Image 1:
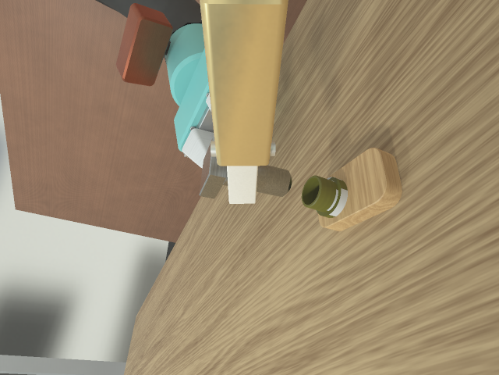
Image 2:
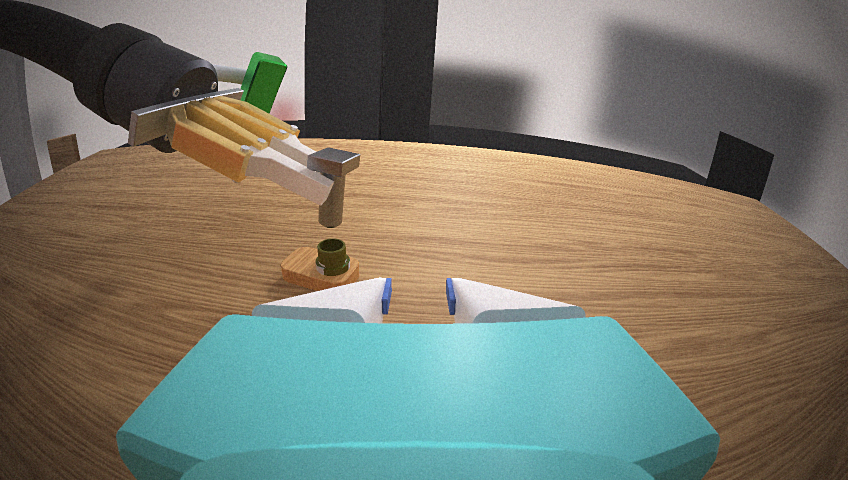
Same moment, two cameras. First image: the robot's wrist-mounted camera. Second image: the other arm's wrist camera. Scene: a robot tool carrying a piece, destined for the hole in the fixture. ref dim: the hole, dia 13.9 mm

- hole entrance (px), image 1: [310, 191]
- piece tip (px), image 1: [287, 184]
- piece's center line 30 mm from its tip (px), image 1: [227, 170]
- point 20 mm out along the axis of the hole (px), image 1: [275, 179]
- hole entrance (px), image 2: [331, 245]
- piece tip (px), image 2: [330, 224]
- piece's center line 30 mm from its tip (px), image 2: [333, 172]
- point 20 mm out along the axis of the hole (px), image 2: [329, 213]
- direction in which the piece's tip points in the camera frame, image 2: [-0.16, 0.87, 0.47]
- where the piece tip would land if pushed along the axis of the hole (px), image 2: [331, 244]
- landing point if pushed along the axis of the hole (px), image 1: [310, 191]
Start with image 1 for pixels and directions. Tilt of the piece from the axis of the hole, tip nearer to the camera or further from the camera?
nearer
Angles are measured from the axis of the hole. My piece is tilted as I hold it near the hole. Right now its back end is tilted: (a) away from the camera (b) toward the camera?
a
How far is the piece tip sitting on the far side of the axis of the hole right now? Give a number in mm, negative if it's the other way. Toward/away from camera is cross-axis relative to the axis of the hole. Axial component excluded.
-0.1
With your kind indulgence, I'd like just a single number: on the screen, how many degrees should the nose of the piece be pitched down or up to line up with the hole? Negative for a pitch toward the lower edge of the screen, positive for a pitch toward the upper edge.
-5°
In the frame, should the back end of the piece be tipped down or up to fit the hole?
up
